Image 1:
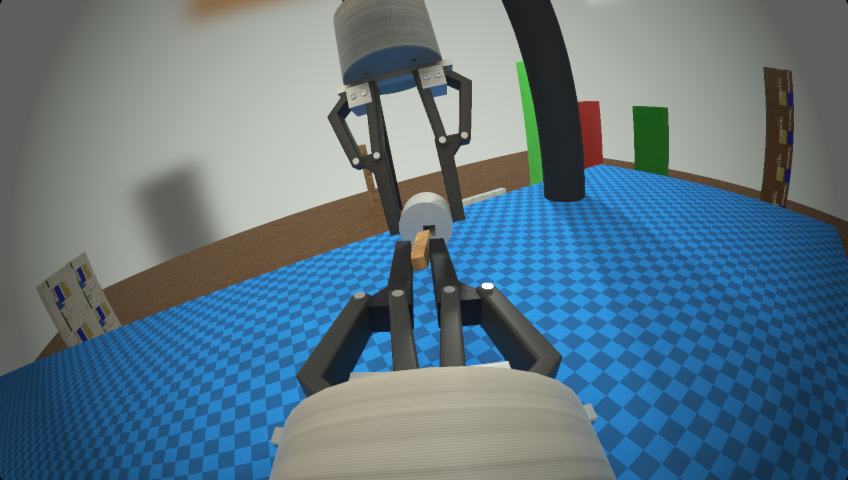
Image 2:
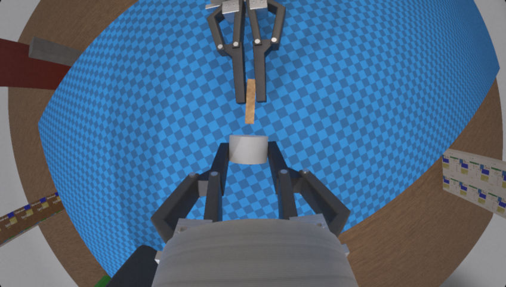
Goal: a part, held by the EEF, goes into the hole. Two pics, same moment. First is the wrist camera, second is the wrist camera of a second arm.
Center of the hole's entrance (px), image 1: (429, 230)
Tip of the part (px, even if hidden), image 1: (425, 236)
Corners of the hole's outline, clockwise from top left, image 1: (422, 225), (435, 225), (435, 236), (423, 236)
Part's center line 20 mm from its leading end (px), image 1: (422, 248)
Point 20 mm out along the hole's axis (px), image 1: (428, 244)
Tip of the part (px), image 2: (249, 123)
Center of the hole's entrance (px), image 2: (246, 135)
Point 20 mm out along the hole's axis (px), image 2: (247, 113)
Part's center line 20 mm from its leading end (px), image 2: (250, 101)
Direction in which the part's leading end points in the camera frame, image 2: [-0.05, 0.98, 0.19]
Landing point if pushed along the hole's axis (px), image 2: (248, 135)
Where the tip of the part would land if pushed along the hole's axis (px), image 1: (426, 229)
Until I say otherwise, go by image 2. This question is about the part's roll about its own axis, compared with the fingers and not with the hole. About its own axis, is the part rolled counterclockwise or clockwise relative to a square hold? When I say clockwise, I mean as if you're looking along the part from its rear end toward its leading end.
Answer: Counterclockwise
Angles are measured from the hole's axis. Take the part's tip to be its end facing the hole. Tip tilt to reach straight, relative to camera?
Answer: 6° toward the camera.
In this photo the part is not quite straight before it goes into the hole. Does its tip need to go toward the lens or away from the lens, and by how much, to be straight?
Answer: Toward the lens, 6°
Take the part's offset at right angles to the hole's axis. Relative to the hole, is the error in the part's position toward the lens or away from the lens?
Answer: Toward the lens
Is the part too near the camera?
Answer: Yes
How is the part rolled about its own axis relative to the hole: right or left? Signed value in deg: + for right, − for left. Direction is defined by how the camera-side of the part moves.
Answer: 14
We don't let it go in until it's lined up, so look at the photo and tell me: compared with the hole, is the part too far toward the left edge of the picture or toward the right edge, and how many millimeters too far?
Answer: Toward the right edge, 1.9 mm
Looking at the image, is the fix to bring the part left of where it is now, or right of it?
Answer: The fix is to bring it left.
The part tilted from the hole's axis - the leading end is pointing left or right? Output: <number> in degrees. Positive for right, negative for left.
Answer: -1
